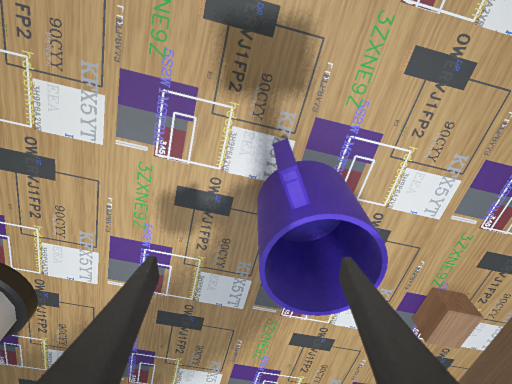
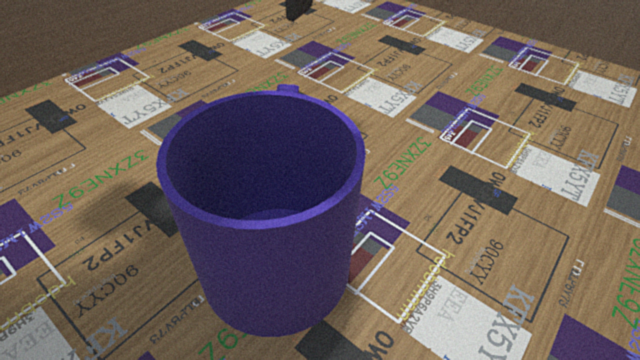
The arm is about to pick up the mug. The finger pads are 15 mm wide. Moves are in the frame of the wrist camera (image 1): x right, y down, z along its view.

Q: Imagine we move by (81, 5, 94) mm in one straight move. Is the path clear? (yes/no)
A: no

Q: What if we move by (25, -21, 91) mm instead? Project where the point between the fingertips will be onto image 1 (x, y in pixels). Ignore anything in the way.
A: (284, 212)

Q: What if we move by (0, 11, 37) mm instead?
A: (251, 270)

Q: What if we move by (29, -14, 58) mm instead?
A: (295, 225)
